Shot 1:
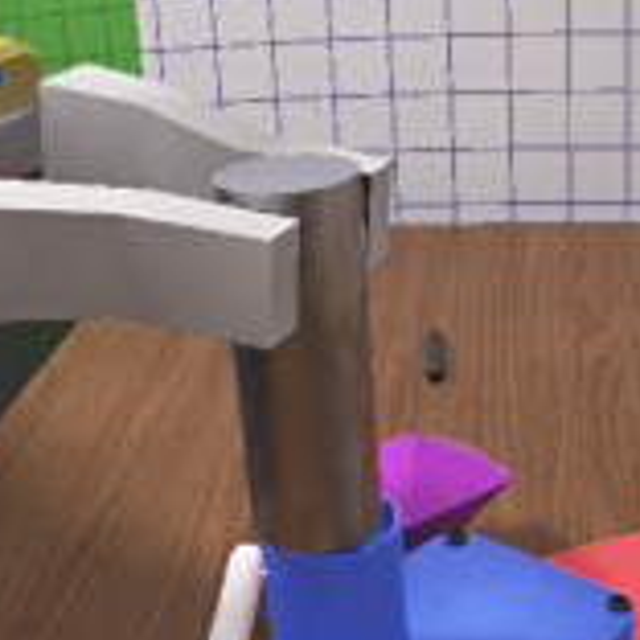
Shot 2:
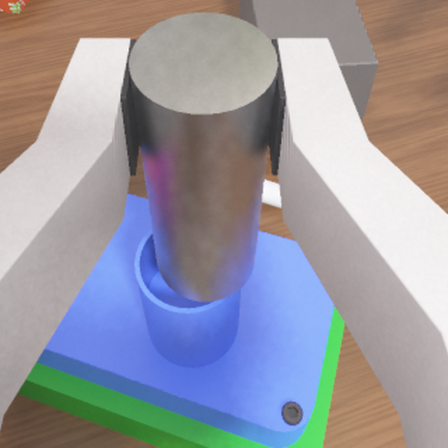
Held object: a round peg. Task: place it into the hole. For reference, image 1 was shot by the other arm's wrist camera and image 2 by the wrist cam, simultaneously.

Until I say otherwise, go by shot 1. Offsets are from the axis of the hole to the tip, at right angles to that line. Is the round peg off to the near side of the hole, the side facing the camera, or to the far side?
near
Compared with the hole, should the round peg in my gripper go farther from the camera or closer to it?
It should go farther from the camera.
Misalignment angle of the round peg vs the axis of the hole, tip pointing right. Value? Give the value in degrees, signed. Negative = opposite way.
0
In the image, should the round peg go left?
No
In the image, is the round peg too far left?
Yes
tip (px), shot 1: [317, 518]
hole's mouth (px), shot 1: [329, 520]
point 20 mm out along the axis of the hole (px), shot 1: [320, 428]
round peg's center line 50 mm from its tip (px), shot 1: [294, 270]
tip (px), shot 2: [206, 254]
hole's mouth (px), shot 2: [188, 260]
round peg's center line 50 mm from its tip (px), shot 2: [204, 127]
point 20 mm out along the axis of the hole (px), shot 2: [185, 219]
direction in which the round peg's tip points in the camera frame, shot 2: [0.00, 0.67, 0.74]
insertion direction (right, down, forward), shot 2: [0.01, 0.66, 0.75]
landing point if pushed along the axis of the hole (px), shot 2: [206, 260]
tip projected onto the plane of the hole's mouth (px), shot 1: [319, 531]
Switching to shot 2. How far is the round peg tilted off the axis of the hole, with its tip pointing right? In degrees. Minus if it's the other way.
0
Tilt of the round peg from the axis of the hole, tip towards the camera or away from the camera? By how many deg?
0 degrees
